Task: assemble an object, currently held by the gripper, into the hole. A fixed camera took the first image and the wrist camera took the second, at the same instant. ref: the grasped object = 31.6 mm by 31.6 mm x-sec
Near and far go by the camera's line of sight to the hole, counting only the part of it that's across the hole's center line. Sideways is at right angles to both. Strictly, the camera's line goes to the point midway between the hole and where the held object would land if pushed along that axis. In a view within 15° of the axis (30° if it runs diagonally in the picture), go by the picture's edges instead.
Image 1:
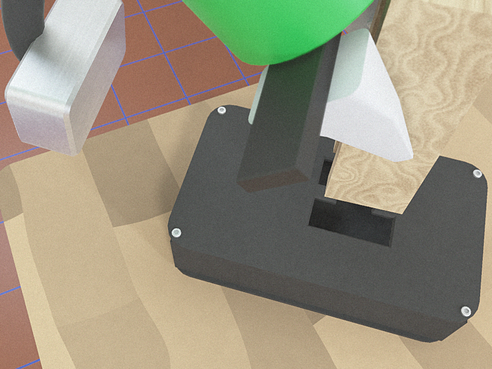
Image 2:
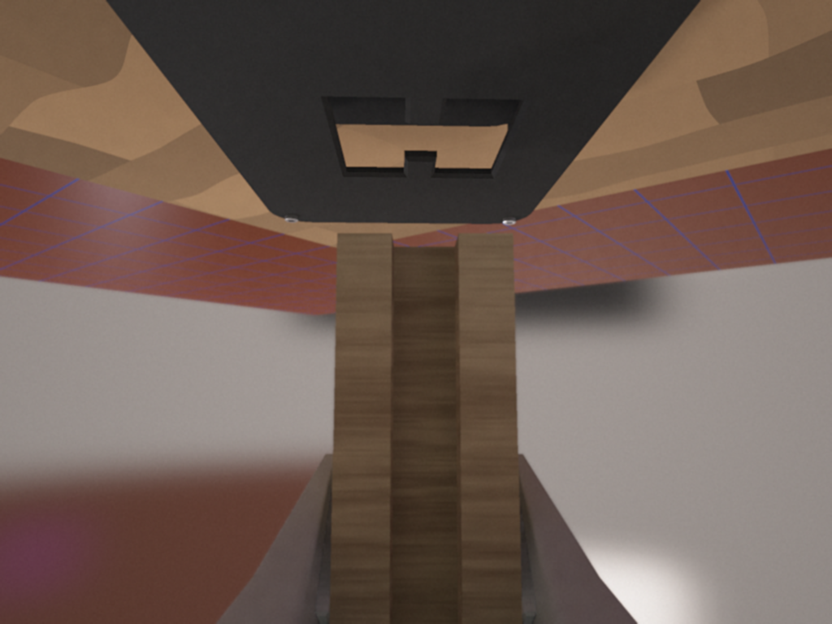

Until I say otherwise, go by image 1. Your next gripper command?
It's lined up and straight, so push it straight in.
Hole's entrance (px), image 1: (355, 199)
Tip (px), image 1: (368, 172)
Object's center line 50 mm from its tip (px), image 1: (401, 97)
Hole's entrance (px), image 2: (422, 144)
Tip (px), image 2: (424, 253)
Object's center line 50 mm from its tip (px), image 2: (424, 501)
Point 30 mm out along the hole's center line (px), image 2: (422, 282)
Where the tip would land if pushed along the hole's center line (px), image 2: (423, 144)
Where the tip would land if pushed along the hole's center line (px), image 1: (356, 199)
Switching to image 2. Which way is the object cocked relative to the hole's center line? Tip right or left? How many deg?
0°
